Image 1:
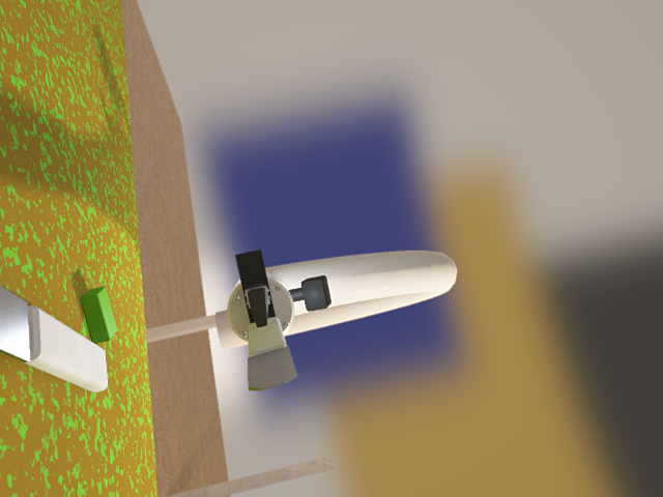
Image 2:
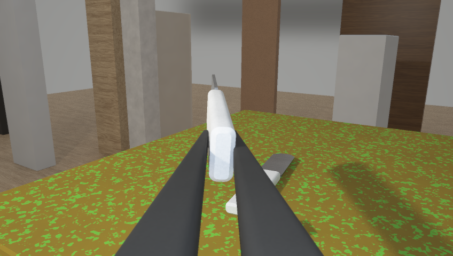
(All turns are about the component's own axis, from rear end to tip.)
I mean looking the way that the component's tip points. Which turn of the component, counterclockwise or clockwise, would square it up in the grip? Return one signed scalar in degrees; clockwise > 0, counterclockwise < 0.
-2.9
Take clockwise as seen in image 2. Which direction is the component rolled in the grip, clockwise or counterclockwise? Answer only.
Clockwise
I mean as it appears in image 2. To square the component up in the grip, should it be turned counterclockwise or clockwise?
Counterclockwise
